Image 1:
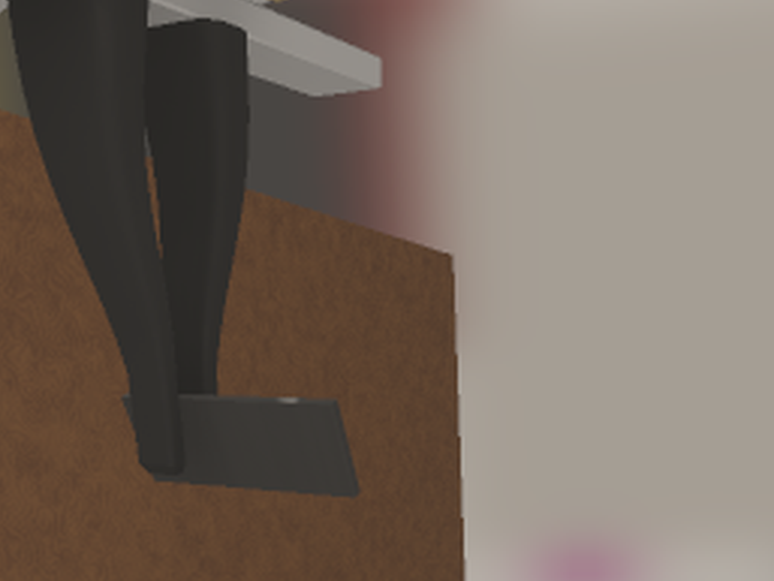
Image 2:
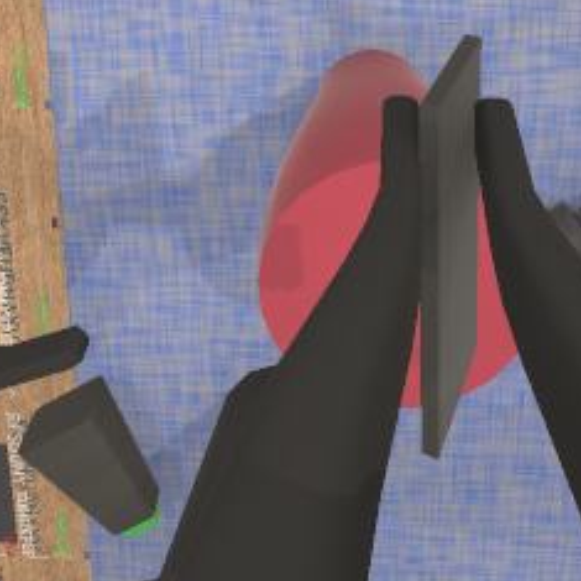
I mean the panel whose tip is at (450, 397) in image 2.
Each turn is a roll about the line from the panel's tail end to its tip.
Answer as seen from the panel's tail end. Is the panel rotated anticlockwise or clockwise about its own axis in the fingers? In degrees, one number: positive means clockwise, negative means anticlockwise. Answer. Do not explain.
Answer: 20
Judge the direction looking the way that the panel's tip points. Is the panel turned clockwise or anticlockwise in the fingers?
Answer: clockwise
